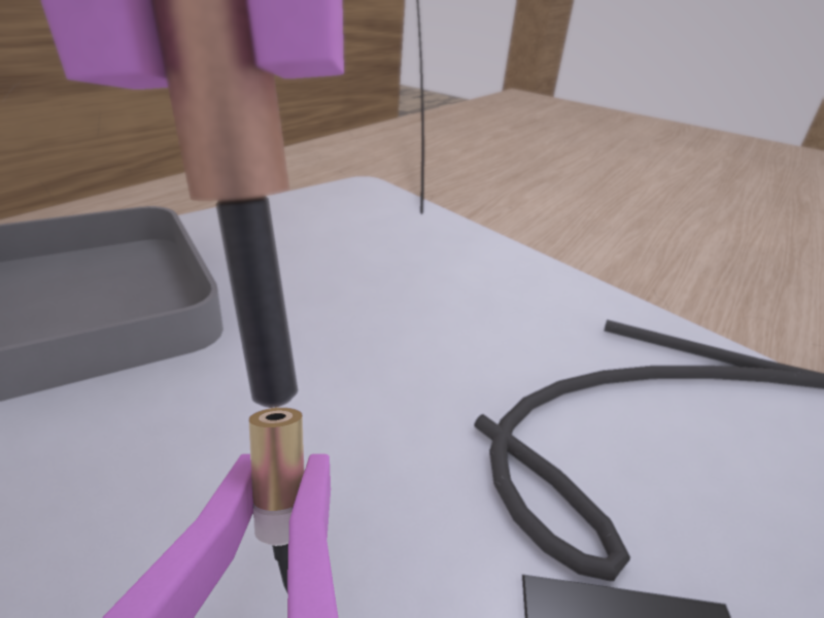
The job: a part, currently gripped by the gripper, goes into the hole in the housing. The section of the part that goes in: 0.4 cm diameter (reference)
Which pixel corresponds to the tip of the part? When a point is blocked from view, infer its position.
(276, 399)
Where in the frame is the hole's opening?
(275, 416)
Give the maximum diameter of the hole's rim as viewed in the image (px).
21 px
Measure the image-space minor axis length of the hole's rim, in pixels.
8 px
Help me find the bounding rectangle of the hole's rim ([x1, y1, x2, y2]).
[265, 413, 286, 420]
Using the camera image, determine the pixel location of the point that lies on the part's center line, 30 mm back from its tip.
(212, 21)
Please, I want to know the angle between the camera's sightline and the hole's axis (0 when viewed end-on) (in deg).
68.5°
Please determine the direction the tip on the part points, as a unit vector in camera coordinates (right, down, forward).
[0.07, 0.95, 0.32]
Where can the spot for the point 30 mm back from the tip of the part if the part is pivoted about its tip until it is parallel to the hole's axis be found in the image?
(260, 34)
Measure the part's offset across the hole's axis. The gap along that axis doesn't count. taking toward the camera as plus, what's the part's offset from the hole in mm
+68.1 mm
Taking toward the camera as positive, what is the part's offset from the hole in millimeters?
68.1 mm
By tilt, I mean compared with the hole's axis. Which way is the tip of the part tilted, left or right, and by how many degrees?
Right, 6.3 degrees
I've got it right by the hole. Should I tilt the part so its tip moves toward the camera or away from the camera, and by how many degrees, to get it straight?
Tip toward the camera, 6.9°
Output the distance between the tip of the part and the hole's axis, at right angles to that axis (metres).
0.0681 m
